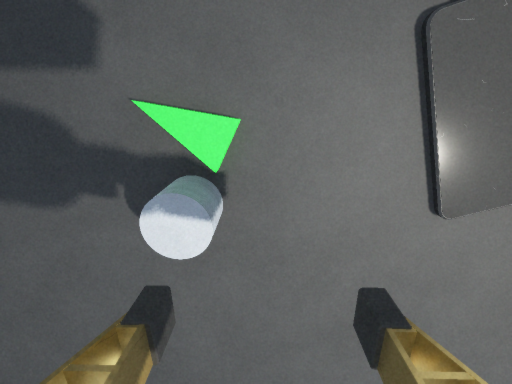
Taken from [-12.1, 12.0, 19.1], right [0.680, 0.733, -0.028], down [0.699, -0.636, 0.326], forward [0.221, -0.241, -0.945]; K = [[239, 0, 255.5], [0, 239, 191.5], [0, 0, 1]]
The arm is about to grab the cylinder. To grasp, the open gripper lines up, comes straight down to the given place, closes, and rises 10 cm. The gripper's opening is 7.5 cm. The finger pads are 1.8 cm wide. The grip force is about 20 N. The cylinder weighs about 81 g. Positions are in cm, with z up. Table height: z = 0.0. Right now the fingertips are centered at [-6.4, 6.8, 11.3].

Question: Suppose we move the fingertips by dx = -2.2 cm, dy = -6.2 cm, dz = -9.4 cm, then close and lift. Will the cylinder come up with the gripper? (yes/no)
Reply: no

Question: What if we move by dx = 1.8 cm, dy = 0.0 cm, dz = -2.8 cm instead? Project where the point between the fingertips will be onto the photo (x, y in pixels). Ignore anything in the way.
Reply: [286, 286]

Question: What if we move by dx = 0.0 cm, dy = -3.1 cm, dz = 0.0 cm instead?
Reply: [211, 342]
